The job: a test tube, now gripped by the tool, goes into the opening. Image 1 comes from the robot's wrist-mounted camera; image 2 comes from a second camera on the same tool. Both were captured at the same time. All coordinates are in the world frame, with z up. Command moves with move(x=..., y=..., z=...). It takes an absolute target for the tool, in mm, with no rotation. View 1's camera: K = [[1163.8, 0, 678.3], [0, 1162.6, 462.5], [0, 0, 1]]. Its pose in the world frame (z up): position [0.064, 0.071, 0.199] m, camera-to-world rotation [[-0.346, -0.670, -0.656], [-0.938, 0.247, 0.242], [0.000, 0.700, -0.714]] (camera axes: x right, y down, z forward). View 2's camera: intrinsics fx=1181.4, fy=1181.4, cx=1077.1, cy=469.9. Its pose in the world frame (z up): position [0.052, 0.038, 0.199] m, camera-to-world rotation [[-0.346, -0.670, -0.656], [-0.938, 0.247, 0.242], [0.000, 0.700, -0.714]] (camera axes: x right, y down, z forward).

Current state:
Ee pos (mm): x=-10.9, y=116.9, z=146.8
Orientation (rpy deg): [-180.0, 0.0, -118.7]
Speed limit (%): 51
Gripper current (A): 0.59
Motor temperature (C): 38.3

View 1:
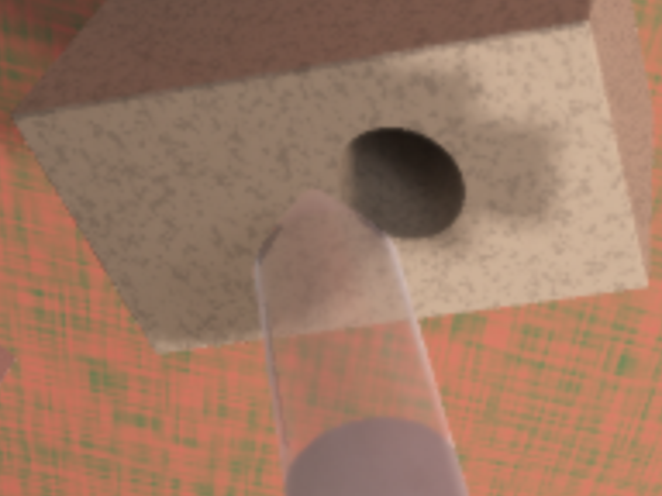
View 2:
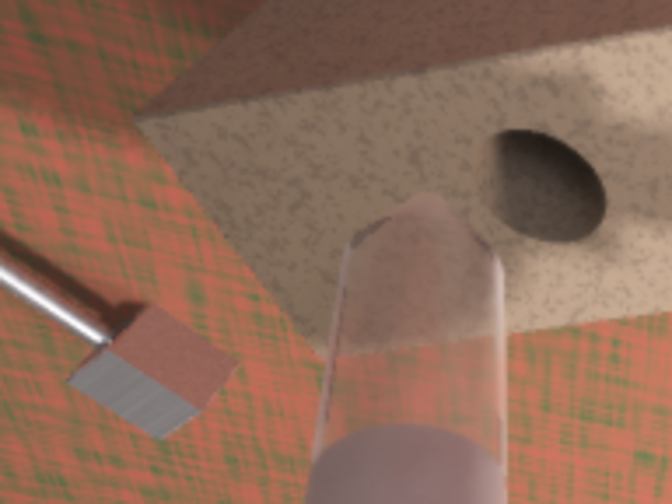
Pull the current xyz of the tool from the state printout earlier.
x=-10.9, y=116.9, z=146.8

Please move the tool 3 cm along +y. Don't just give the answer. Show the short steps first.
Now at x=-10.9, y=116.9, z=146.8
Move by x=0.0, y=30.0, z=0.0
x: -10.9 + 0.0 = -10.9
y: 116.9 + 30.0 = 146.9
z: 146.8 + 0.0 = 146.8
Answer: move(x=-10.9, y=146.9, z=146.8)

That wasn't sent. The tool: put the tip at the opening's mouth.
move(x=-18.5, y=110.7, z=134.0)

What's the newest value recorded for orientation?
[-180.0, 0.0, -118.7]
